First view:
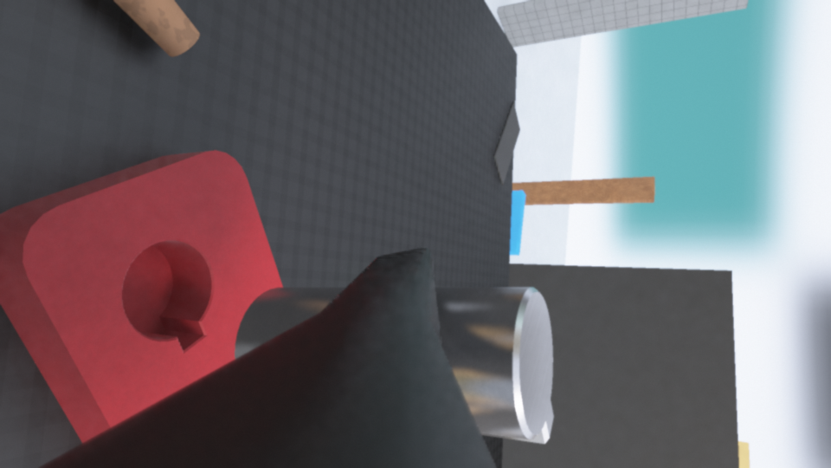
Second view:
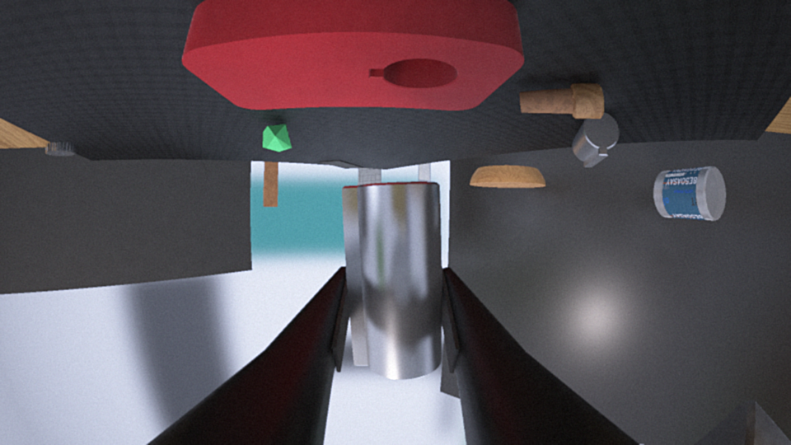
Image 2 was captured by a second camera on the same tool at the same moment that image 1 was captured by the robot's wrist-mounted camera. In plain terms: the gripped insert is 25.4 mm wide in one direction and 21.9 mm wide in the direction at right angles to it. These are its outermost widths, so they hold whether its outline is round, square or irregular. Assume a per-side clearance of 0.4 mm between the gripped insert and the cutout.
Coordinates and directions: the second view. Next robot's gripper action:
Tilt the gripped insert's tail end 3° to the left, pivoting on its tip. Twist it 4° clockwise, as seen from its tail end. Move the gripped insert 6.0 mm to the right and 6.4 mm further from the camera. Then guide it straight in.
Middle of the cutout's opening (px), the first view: x=172, y=289
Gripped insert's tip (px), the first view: x=276, y=343
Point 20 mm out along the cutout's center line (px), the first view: x=235, y=294
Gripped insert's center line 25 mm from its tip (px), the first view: x=386, y=351
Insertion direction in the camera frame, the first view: [-0.90, -0.01, 0.44]
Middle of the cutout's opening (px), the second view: x=420, y=75
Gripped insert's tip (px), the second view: x=398, y=183
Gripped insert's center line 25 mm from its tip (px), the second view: x=401, y=277
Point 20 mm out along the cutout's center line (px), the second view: x=420, y=139
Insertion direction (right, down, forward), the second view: [0.01, -1.00, -0.06]
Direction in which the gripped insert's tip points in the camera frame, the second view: [-0.04, -1.00, -0.08]
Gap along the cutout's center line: 33.4 mm
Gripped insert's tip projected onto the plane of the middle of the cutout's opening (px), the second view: x=399, y=66
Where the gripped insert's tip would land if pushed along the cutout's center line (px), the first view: x=163, y=328
